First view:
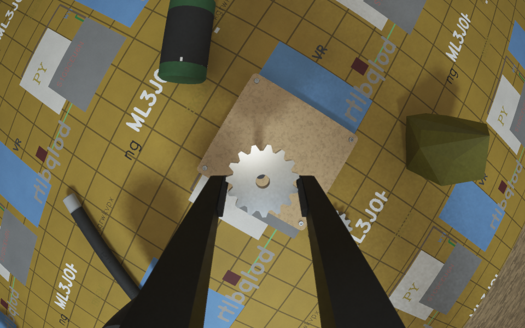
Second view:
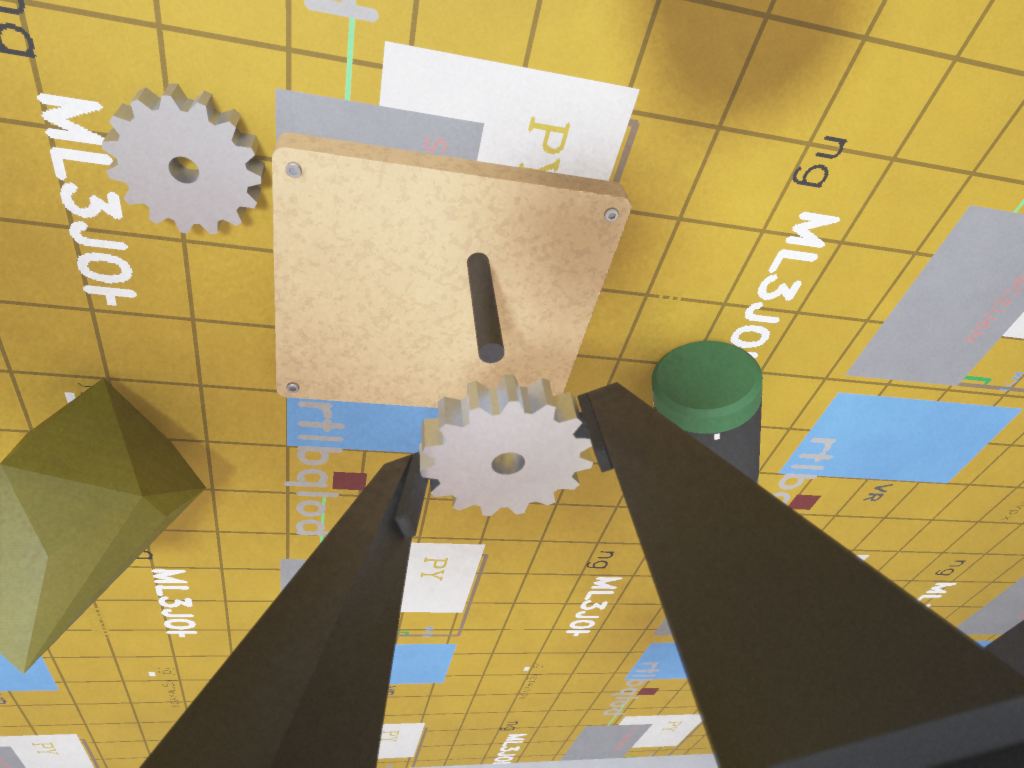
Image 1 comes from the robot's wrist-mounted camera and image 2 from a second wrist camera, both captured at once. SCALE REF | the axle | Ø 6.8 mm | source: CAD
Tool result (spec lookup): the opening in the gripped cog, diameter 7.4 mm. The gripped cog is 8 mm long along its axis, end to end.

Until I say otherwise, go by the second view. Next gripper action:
It's lined up and straight, so slide it straight on.
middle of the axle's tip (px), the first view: (260, 173)
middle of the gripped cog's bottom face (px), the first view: (262, 179)
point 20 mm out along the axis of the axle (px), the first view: (261, 177)
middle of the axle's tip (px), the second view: (491, 353)
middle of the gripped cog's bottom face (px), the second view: (504, 436)
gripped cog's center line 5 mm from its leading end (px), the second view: (506, 453)
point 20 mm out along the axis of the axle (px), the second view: (499, 409)
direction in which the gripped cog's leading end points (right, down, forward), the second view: [-0.11, -0.69, 0.72]
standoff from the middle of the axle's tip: 28.5 mm
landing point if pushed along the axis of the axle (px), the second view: (491, 354)
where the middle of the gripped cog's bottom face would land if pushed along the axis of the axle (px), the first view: (260, 173)
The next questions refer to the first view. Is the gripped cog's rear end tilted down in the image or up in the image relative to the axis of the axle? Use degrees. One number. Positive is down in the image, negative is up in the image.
0
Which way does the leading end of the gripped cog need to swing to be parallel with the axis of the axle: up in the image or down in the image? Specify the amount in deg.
0°
